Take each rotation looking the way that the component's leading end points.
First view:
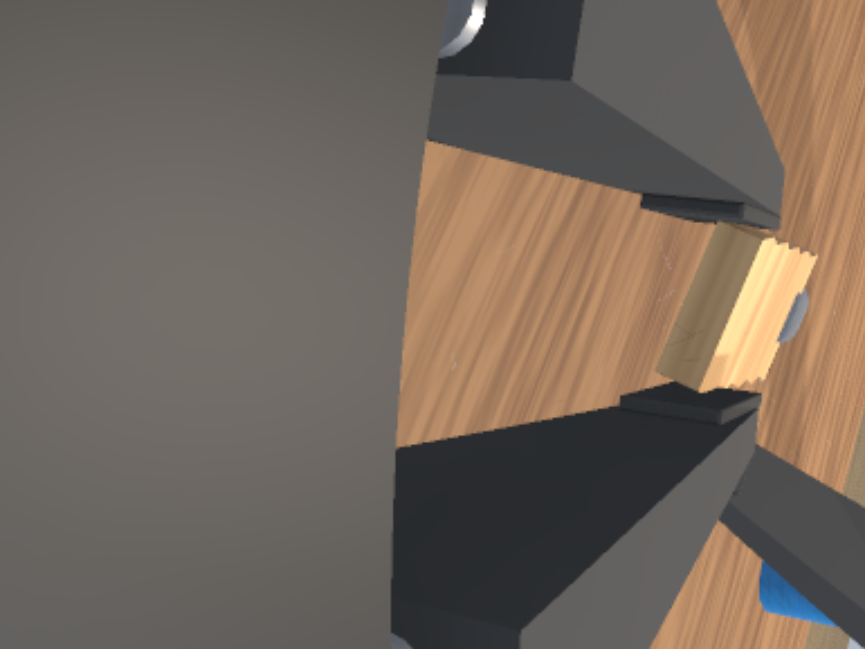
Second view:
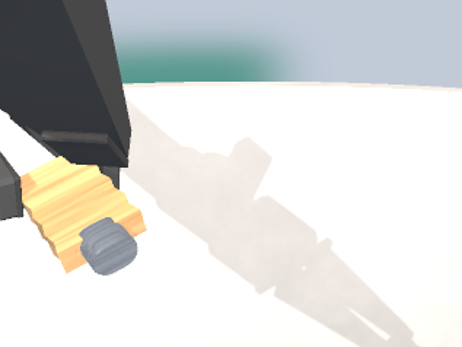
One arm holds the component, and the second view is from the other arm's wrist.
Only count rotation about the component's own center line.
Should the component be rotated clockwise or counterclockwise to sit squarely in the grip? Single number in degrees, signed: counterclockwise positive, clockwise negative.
17
